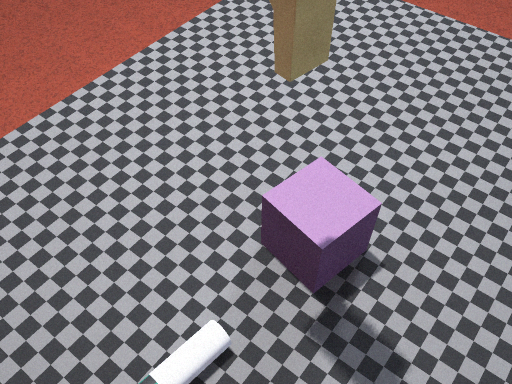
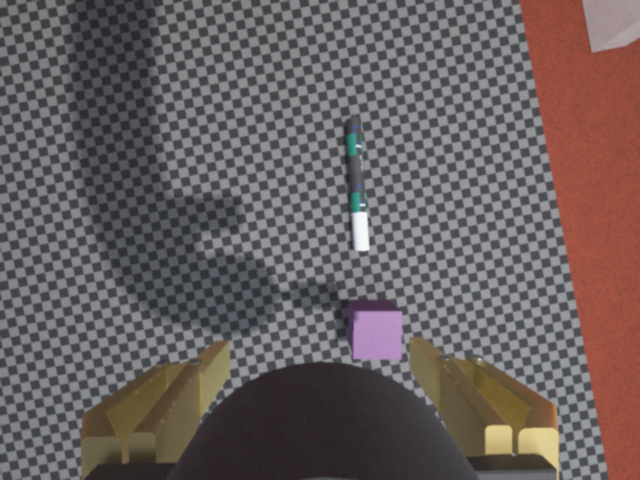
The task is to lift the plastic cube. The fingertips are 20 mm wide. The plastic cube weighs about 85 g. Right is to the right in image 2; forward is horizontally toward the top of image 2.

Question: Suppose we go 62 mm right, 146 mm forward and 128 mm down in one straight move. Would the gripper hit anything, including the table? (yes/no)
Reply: no
